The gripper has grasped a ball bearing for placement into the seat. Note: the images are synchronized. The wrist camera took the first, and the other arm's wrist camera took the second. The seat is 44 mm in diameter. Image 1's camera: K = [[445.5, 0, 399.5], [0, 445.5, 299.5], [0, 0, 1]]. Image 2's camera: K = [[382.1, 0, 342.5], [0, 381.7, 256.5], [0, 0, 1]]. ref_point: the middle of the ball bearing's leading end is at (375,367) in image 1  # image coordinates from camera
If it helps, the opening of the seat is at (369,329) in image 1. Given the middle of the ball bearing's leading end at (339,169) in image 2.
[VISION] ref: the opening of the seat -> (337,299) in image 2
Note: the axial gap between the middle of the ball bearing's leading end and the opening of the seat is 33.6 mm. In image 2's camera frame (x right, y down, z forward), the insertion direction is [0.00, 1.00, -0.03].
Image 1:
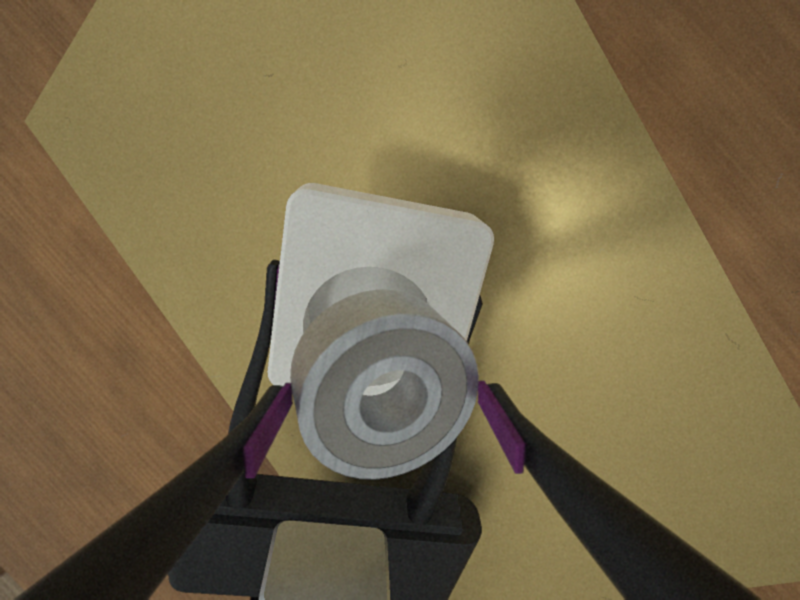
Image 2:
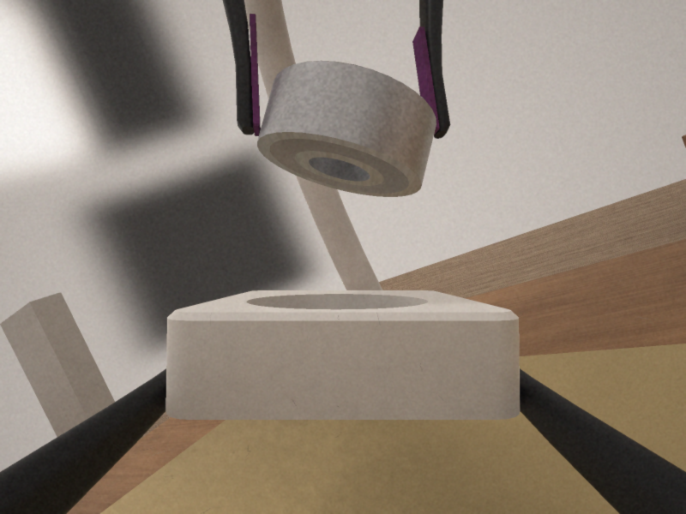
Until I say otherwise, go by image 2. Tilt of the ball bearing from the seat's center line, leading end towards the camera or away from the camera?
Towards
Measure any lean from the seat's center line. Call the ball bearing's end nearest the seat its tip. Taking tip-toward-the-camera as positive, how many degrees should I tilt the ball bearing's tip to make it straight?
-2 degrees
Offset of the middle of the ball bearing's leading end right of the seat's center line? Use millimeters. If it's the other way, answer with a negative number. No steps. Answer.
0.4
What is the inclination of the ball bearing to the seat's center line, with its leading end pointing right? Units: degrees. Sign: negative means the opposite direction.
-14
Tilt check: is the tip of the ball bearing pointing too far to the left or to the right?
left
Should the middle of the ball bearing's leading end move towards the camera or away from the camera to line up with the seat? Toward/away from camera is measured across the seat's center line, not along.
Towards
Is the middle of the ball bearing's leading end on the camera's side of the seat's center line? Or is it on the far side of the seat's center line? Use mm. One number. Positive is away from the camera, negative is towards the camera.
4.4
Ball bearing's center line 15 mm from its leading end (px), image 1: (392,399)
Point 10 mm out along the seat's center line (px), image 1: (369,342)
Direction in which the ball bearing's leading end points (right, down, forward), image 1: [-0.32, -0.35, 0.88]
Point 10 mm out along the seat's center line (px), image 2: (337,259)
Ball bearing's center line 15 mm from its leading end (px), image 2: (352,116)
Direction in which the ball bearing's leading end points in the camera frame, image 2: [-0.24, 0.97, -0.07]
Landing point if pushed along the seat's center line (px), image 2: (339,298)
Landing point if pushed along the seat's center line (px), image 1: (372,317)
